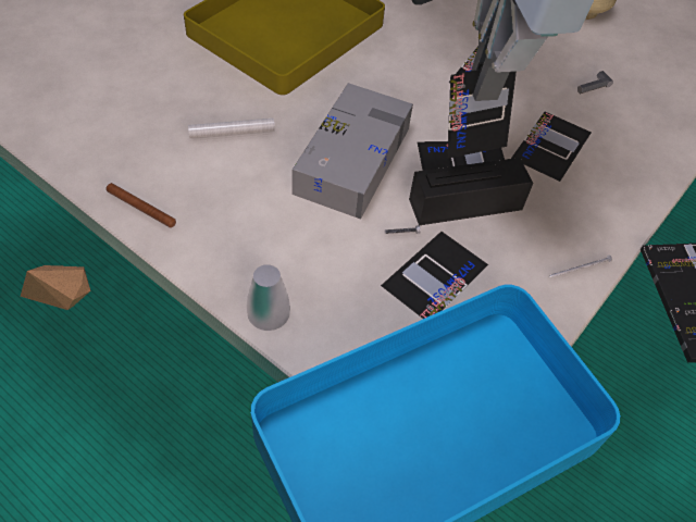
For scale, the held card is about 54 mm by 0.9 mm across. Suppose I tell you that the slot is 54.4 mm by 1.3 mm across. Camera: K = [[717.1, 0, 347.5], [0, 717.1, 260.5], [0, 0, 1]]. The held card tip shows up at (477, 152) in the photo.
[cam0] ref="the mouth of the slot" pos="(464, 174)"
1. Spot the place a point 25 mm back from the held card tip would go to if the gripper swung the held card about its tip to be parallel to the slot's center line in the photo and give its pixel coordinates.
(483, 131)
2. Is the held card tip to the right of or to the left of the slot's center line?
right
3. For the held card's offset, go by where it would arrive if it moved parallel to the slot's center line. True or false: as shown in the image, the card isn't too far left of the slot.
True
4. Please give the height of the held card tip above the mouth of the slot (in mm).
29.7
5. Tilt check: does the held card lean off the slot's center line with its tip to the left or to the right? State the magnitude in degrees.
9° right
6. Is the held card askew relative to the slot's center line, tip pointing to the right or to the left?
right
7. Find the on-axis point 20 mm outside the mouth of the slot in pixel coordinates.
(468, 159)
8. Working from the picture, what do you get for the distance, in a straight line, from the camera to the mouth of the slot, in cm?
66.1 cm
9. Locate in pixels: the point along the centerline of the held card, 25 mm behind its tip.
(478, 129)
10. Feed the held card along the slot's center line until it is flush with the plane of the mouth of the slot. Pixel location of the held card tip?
(470, 175)
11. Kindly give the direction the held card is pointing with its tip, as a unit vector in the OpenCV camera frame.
[0.07, 0.64, 0.76]
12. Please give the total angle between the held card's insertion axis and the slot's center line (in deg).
9
